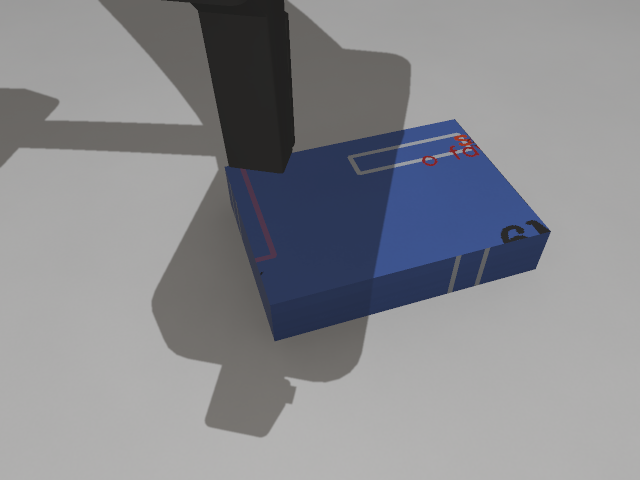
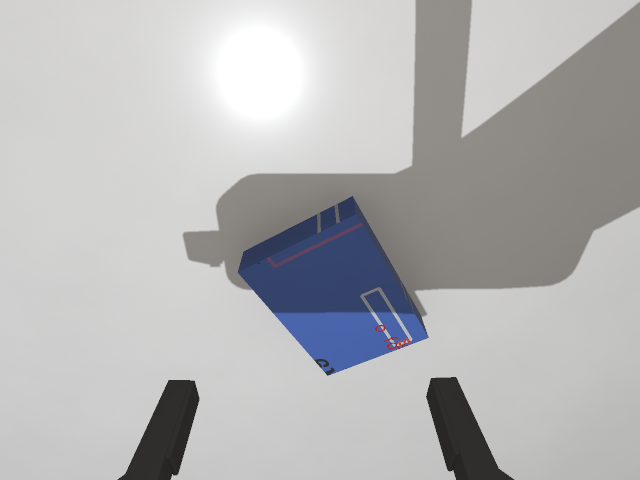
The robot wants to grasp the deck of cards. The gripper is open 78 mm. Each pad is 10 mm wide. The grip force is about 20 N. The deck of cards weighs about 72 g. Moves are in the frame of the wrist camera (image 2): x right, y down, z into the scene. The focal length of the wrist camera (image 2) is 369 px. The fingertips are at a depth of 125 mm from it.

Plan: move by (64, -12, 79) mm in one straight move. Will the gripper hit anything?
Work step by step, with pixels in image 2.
Path of the gripper's tip: (313, 388) to (432, 309)
Height above the table: 74 mm to 2 mm
After 82 mm, a finger hits the deck of cards at (337, 327).
Answer: Yes.
